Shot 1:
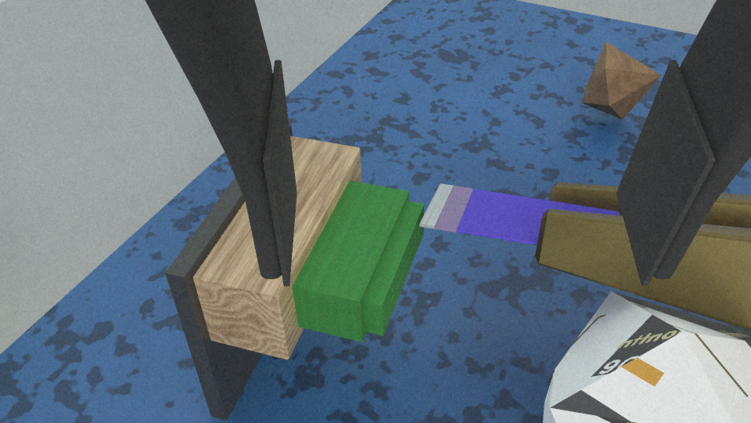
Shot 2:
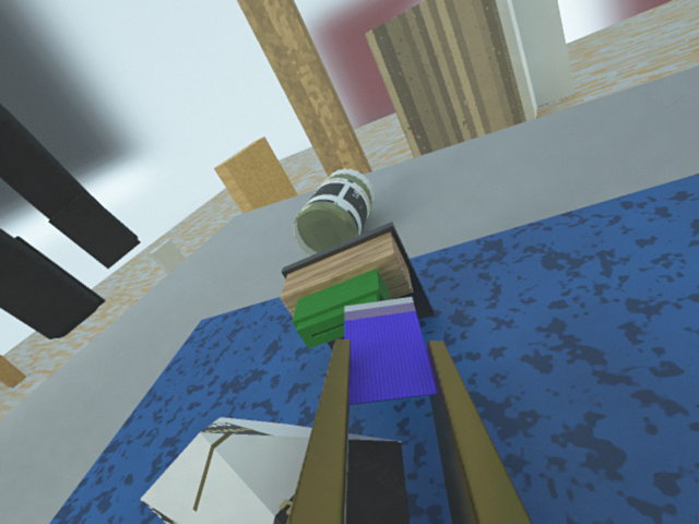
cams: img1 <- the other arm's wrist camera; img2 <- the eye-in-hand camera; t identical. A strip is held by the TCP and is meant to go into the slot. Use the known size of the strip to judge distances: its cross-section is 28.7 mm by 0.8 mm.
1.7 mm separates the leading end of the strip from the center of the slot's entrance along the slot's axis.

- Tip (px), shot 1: (430, 203)
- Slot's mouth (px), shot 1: (404, 266)
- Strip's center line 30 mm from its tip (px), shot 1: (537, 220)
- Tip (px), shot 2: (378, 302)
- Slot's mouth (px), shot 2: (341, 325)
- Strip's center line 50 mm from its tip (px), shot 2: (390, 394)
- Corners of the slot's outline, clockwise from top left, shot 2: (312, 335), (370, 313), (371, 315), (313, 337)
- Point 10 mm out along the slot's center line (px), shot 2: (340, 340)
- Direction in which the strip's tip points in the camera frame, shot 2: [-0.01, -0.46, 0.89]
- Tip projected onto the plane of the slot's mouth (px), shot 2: (378, 300)
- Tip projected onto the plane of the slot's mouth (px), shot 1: (424, 202)
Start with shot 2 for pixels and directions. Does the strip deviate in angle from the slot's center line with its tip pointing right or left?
Left
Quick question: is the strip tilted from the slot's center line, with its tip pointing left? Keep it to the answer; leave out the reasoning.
Yes
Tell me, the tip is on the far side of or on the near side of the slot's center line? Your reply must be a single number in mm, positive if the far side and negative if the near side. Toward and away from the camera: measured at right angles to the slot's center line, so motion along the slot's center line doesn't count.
-14.0
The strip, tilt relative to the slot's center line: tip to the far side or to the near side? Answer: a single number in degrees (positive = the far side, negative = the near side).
0.9
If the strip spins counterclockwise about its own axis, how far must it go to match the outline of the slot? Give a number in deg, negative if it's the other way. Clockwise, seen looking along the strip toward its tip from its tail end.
16.5
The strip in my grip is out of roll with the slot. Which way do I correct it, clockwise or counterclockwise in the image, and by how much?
Counterclockwise, by 16.5°.
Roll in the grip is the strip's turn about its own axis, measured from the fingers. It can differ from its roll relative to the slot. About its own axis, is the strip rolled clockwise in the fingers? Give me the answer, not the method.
No
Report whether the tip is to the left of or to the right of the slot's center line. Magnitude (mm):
Right, 16.0 mm
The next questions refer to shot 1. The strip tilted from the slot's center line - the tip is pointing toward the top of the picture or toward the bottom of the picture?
Down
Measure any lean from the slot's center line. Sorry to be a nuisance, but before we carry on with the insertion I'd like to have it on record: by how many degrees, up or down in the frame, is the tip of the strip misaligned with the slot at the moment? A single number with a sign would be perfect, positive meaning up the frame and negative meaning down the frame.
-1.5°
